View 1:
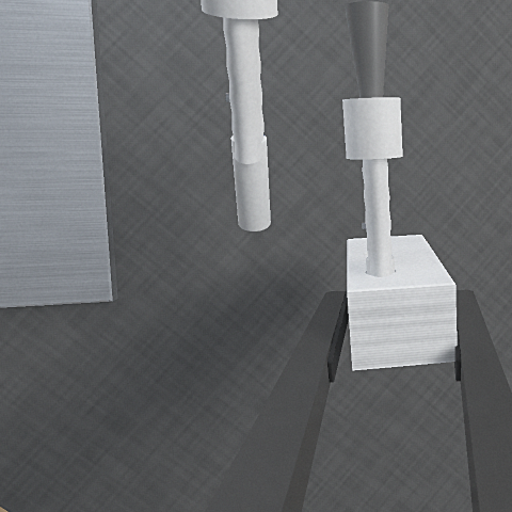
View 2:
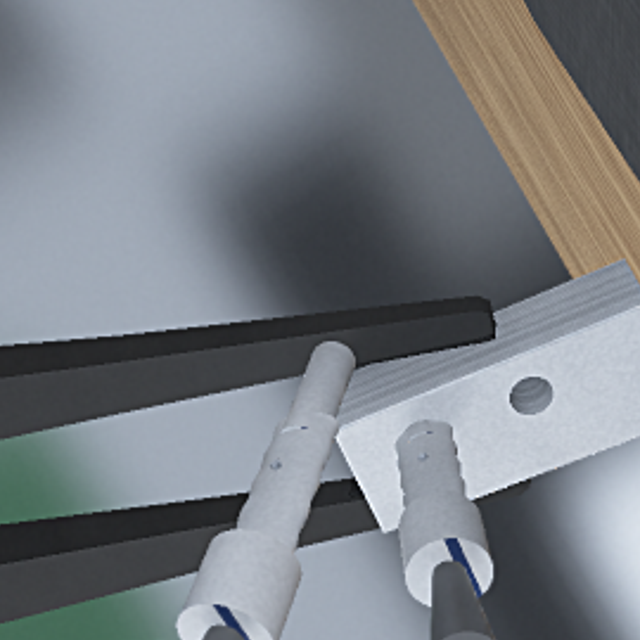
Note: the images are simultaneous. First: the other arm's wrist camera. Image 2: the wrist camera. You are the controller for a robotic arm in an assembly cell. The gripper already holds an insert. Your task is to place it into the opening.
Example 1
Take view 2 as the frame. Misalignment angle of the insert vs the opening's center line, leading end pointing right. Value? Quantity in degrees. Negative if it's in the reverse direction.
19
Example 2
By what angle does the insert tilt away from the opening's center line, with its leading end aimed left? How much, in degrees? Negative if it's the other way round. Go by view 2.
-19
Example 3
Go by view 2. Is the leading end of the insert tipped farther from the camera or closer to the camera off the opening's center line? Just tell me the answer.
Closer
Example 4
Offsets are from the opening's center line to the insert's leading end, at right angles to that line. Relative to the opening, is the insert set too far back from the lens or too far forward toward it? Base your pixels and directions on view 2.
Too far forward toward the lens, 20.4 mm.
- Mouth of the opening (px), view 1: (376, 253)
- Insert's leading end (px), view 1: (254, 223)
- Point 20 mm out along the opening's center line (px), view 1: (372, 172)
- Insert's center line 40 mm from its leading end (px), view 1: (240, 7)
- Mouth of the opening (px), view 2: (531, 396)
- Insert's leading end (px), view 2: (334, 358)
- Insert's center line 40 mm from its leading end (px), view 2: (253, 567)
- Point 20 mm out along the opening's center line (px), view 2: (554, 463)
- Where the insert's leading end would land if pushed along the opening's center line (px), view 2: (331, 319)
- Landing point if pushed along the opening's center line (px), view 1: (261, 285)
